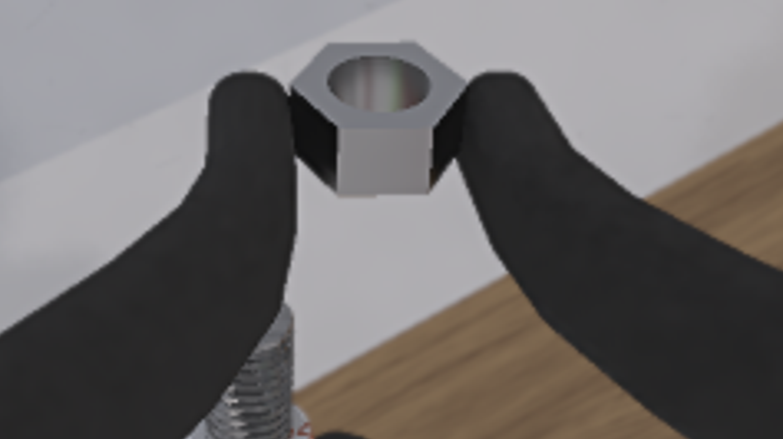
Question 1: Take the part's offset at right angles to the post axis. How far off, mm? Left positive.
-10.2 mm

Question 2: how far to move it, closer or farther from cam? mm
closer, 4.8 mm

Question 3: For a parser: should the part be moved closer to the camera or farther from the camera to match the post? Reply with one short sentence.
It should be moved closer to the camera.

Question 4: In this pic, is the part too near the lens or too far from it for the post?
Too far
